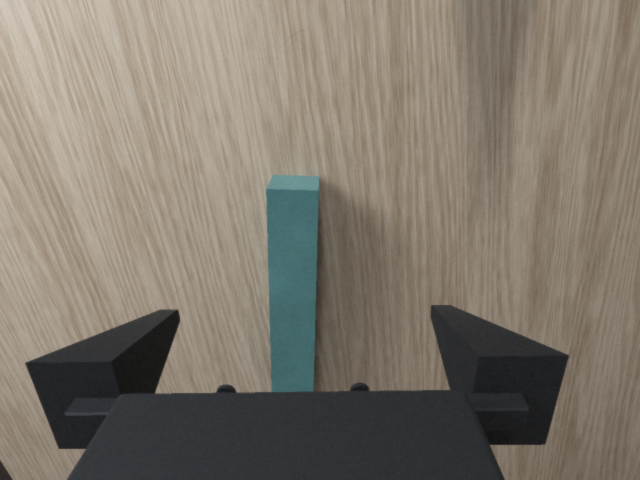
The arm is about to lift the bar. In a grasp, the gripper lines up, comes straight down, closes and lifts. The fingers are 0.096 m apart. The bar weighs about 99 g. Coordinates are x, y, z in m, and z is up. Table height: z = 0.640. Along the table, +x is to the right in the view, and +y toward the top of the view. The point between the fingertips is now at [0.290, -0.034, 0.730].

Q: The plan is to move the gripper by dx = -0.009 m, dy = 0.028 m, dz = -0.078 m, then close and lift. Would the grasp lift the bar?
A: Yes

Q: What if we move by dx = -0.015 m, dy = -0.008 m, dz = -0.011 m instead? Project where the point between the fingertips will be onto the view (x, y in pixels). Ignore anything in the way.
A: [269, 313]

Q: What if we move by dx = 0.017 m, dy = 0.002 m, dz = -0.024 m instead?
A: [344, 277]

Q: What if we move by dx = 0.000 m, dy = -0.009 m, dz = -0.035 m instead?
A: [308, 288]

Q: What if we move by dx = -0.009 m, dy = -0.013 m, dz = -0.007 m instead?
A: [283, 330]

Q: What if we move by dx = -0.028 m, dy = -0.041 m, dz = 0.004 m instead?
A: [237, 401]

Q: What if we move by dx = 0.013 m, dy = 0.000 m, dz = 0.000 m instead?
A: [337, 312]

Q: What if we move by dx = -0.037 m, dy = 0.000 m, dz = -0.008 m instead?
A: [213, 301]

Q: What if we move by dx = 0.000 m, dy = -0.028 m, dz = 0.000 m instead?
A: [305, 370]
